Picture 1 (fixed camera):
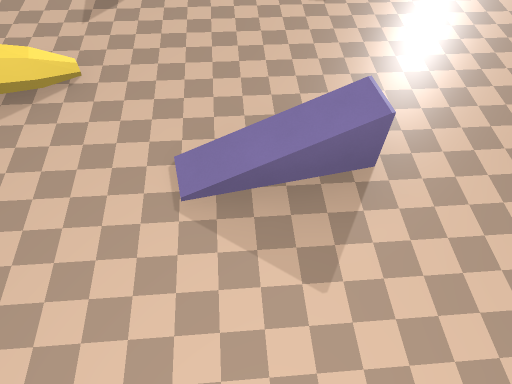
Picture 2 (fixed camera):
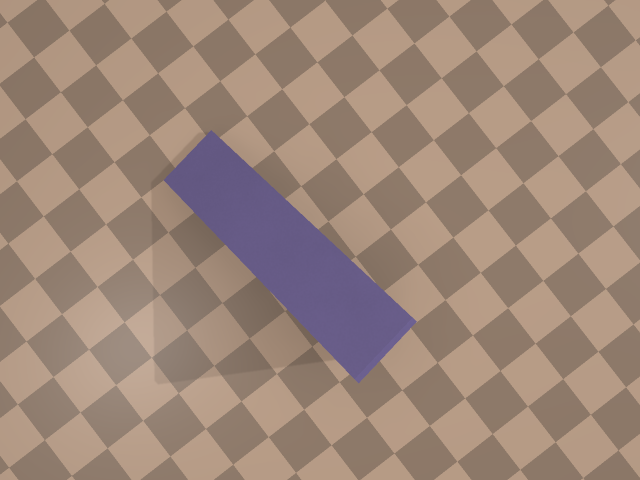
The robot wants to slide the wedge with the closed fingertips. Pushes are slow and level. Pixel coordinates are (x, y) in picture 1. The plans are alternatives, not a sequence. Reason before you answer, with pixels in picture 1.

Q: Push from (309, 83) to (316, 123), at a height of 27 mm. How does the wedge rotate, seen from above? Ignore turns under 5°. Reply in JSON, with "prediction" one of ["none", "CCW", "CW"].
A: Center of mass: (304, 142)
Looking along the push, its line passes 5 mm left of the center of mass.
Pushing on the left turns it clockwise.
Answer: {"prediction": "CW"}

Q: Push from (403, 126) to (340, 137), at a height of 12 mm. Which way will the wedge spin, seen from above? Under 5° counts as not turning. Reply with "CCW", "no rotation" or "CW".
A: Center of mass: (304, 142)
The line of the push goes through the center of mass.
That leaves almost no lever to turn it.
Answer: no rotation

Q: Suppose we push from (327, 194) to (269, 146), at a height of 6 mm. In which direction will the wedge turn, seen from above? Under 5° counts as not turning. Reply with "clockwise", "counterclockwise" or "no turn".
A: Center of mass: (304, 142)
Looking along the push, its line passes 11 mm left of the center of mass.
Pushing on the left turns it clockwise.
Answer: clockwise
